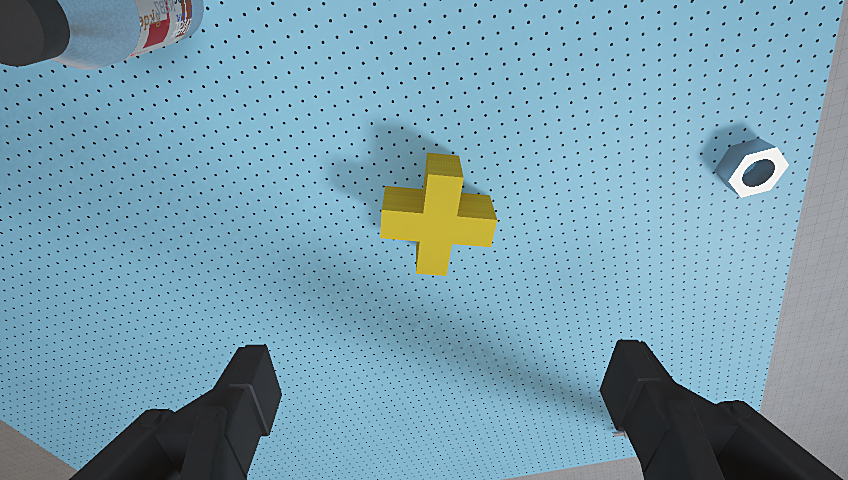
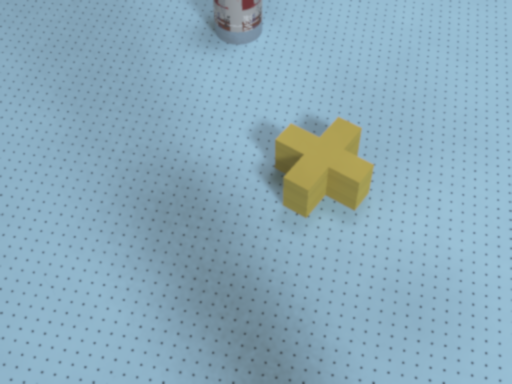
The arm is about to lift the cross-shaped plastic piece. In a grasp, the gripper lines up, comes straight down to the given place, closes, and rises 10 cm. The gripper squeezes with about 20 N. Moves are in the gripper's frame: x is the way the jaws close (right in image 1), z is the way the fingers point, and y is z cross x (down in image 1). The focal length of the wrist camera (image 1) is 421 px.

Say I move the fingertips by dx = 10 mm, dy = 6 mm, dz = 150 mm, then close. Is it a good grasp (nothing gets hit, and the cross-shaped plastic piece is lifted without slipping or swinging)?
Yes

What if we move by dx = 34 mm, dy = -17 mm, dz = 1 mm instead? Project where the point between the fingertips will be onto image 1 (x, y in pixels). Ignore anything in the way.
(551, 328)

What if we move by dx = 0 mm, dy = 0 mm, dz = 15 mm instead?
(439, 334)

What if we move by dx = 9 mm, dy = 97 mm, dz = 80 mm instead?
(448, 367)

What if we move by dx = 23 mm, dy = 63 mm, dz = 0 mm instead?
(493, 467)

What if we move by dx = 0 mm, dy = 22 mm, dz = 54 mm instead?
(435, 306)

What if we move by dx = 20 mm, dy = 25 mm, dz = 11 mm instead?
(489, 386)

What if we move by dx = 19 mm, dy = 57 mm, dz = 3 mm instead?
(485, 452)
